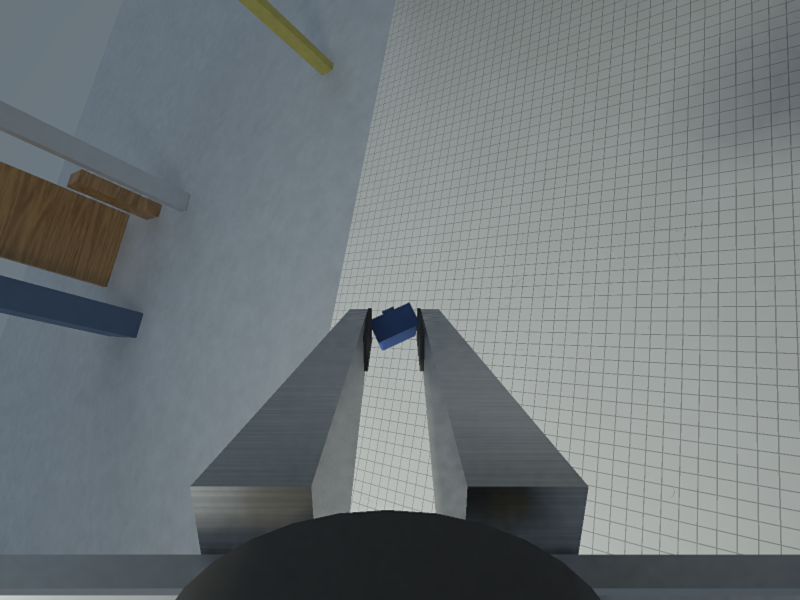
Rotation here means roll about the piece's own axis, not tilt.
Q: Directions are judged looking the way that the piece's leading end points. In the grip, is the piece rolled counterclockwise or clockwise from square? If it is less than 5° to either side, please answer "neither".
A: counterclockwise
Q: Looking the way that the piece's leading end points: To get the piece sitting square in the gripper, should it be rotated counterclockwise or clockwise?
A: clockwise
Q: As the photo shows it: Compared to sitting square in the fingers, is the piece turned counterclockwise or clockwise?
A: counterclockwise
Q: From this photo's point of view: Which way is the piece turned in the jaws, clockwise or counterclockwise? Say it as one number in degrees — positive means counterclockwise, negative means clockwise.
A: 25
